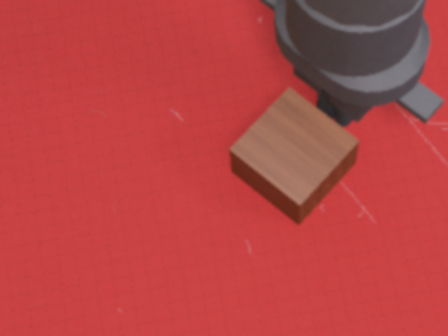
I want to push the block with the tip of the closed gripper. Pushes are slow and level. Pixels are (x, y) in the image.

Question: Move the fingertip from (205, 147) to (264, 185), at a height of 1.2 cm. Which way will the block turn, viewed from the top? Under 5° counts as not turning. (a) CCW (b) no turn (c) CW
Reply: a
